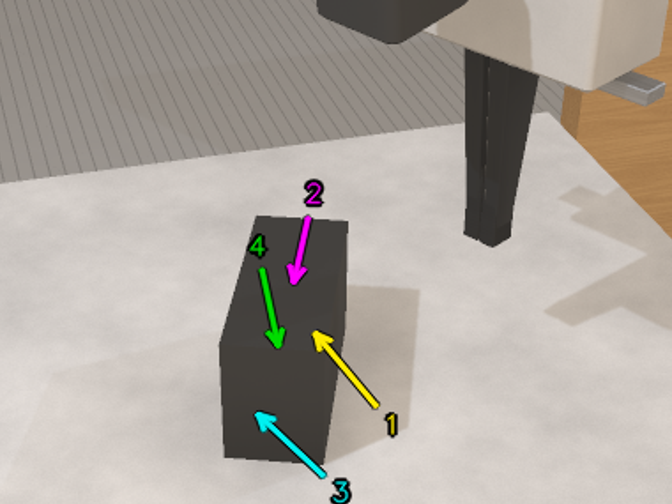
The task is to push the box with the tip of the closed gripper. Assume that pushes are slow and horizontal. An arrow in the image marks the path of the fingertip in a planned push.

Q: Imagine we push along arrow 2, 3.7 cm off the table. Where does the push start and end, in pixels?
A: From (308, 218) to (293, 281)

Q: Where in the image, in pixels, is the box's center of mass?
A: (288, 334)

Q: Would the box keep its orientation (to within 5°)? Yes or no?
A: Yes
